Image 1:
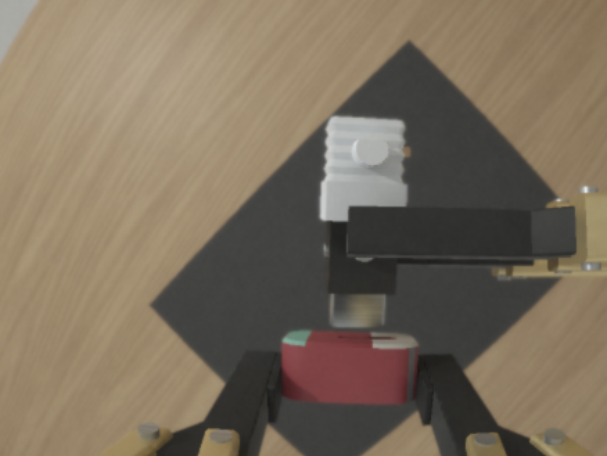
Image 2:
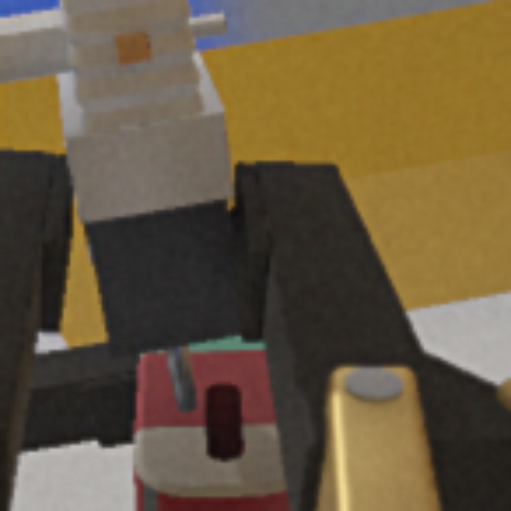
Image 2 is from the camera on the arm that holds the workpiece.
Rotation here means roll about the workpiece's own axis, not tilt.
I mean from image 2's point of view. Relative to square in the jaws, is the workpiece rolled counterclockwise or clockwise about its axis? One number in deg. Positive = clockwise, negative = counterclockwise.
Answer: -5.7
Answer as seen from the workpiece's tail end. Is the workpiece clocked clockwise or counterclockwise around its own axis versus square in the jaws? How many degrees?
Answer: counterclockwise, 5.7 degrees
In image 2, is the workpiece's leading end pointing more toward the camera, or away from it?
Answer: away
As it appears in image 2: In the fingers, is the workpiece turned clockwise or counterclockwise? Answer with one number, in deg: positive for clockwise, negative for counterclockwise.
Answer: -5.7
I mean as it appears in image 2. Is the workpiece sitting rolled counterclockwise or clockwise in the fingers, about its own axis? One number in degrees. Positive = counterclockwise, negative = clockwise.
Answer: 5.7
